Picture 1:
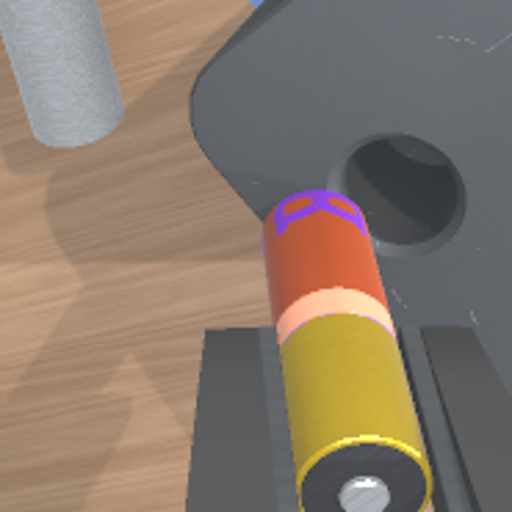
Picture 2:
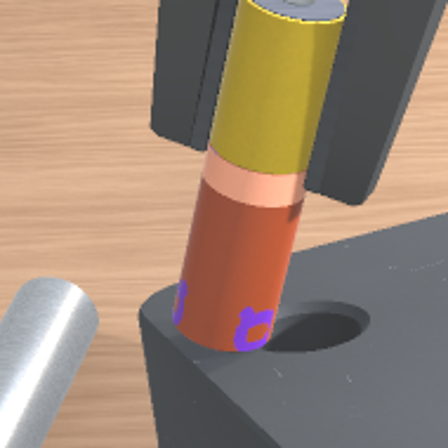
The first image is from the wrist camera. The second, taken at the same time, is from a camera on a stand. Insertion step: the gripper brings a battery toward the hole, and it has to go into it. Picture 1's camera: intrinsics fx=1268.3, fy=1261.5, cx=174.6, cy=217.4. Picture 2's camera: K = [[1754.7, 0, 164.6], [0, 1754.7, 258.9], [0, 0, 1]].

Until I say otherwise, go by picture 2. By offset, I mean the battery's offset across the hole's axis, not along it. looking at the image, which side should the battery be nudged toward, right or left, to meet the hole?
right
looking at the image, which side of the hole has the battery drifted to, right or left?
left
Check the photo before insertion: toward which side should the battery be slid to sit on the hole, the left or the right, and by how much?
The right, 11.8 mm
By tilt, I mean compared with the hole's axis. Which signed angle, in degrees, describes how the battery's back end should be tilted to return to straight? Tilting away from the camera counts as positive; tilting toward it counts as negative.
+10°
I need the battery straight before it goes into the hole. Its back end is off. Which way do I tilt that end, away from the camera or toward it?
Away from the camera.
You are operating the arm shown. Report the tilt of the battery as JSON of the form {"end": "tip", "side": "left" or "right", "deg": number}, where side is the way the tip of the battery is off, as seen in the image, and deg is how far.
{"end": "tip", "side": "left", "deg": 18}
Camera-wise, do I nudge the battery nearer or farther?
farther
